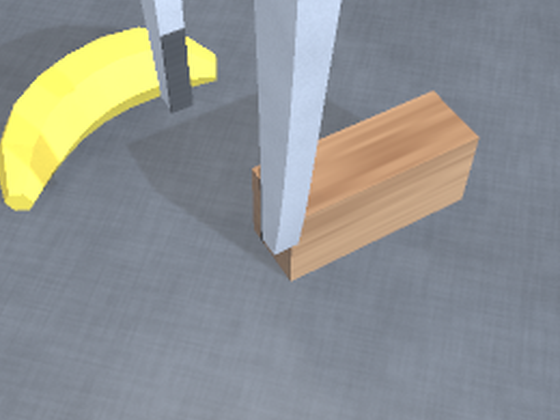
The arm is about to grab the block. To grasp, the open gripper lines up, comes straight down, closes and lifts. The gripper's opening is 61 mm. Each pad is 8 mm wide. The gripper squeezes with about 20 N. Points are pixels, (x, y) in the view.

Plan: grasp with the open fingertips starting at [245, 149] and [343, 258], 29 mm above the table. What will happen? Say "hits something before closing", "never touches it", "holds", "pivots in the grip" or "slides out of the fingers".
holds
